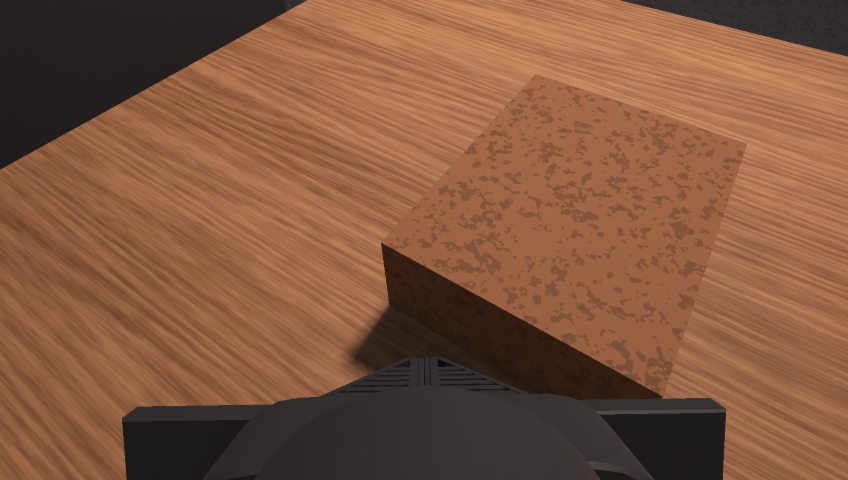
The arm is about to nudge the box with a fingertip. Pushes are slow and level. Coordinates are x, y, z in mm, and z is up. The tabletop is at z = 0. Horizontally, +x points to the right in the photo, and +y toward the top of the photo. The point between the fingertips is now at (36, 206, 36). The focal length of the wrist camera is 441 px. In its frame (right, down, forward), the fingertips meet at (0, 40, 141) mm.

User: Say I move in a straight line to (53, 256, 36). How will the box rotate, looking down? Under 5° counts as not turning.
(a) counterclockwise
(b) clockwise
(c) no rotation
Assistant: b

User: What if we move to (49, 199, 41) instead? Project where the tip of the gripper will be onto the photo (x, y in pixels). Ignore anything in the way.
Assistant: (468, 381)
